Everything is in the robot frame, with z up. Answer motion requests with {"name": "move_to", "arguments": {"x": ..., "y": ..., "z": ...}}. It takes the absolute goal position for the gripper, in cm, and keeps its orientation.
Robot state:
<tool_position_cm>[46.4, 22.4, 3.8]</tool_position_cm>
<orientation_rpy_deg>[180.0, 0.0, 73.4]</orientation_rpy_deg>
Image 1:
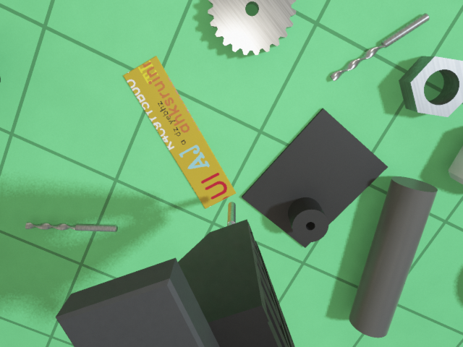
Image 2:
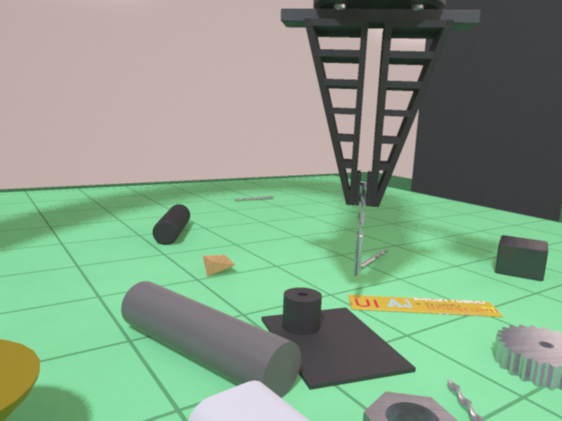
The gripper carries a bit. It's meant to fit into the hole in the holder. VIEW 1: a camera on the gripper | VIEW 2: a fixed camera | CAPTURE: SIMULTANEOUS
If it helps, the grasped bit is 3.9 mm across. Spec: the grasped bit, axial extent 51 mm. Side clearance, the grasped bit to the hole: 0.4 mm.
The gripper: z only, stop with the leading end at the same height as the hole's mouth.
{"name": "move_to", "arguments": {"x": 46.4, "y": 22.4, "z": 3.8}}

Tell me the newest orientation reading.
[180.0, 0.0, 73.4]

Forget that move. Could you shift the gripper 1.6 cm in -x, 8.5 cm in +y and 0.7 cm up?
{"name": "move_to", "arguments": {"x": 44.8, "y": 30.9, "z": 4.5}}
